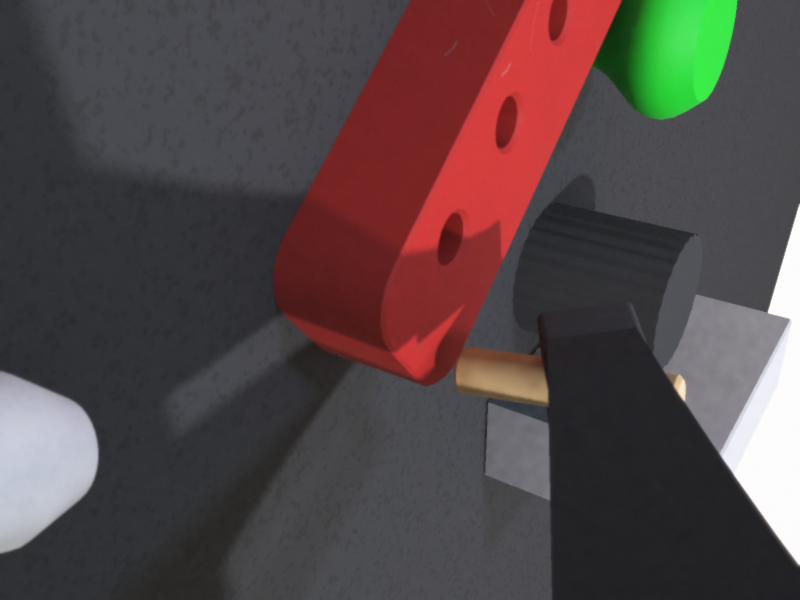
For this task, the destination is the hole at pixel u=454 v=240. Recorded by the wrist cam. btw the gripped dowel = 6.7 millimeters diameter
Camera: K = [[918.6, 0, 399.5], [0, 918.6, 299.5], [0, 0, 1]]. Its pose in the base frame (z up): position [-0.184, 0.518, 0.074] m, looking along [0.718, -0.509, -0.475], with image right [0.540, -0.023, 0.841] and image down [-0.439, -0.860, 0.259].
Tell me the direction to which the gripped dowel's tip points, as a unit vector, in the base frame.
[-0.11, -0.13, -0.99]
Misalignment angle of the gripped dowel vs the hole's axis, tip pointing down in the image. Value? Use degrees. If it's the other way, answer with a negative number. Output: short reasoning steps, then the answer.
Tip at (461, 369)
10 mm back along its center line: (528, 379)
If it were straight, that would be at (525, 391)
The difference has a component of 12.1 px up in the image
At about 7.29 px/mm, that's 12.1 / 7.29 = 1.7 mm
Its rear end leans asin(1.7 / 10) = 10° that way, so its tip points down in the image
=> 10
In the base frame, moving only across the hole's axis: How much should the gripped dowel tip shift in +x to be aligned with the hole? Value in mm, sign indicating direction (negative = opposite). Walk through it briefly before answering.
Move down in the image ≈ -17.0 mm, along [-0.57, -0.82, 0.00]
Move away from the camera ≈ -6.7 mm, along [0.82, -0.57, 0.00]
x: -17.0 × -0.57 + -6.7 × 0.82 = 4.2 mm
=> 4.2
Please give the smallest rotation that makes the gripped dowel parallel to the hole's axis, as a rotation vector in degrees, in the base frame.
[7, -6, 0]
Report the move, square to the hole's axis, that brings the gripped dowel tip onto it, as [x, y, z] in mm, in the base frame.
[4.1, 17.8, 0.0]
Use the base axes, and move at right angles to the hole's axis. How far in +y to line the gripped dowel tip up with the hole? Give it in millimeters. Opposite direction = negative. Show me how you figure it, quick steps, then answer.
Move down in the image ≈ -17.0 mm, along [-0.57, -0.82, 0.00]
Move away from the camera ≈ -6.7 mm, along [0.82, -0.57, 0.00]
y: -17.0 × -0.82 + -6.7 × -0.57 = 17.8 mm
=> 17.8
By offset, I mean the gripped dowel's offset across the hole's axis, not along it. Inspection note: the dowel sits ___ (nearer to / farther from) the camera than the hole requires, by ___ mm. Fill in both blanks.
Farther from, 6.7 mm
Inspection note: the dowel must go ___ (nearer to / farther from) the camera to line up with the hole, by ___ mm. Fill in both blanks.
Nearer to, 6.7 mm
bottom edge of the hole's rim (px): (446, 266)
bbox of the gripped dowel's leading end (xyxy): [453, 350, 469, 388]
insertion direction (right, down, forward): [-0.84, -0.26, 0.47]
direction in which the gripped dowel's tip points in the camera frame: [-0.89, -0.10, 0.45]
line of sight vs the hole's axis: 64°
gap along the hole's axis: 3.8 mm
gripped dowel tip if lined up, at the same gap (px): (478, 246)
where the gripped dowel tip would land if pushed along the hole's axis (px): (439, 361)
